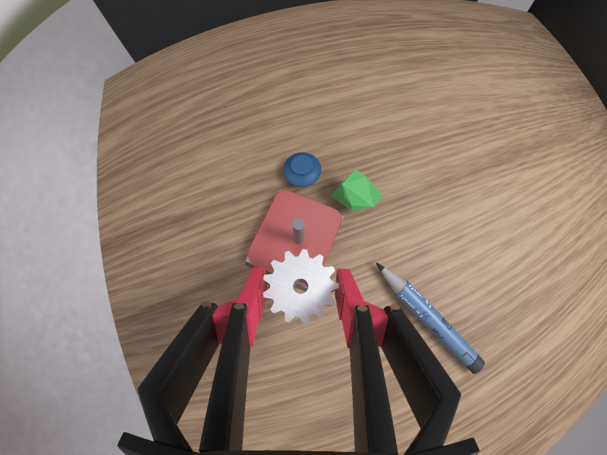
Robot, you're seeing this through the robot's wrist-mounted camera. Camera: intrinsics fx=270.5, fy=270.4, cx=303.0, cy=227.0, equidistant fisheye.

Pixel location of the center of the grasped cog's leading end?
[300, 289]

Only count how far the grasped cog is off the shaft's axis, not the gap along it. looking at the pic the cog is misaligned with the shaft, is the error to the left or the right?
to the right

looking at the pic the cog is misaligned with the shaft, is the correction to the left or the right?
to the left

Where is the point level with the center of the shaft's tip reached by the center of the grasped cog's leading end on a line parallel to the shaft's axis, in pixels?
[300, 290]

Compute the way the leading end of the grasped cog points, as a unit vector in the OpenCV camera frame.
[-0.01, 0.32, 0.95]

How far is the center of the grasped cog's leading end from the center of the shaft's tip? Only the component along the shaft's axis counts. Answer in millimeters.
7.0 mm

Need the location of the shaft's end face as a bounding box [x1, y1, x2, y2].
[292, 218, 304, 229]

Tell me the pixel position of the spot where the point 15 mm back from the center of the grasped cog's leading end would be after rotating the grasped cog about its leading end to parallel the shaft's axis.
[300, 286]

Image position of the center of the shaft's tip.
[298, 224]

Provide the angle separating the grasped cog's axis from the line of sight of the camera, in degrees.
6 deg

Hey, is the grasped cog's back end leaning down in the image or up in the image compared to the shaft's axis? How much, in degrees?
0 deg

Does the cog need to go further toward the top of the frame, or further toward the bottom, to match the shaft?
Further toward the top

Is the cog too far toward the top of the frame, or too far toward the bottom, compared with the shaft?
Too far toward the bottom
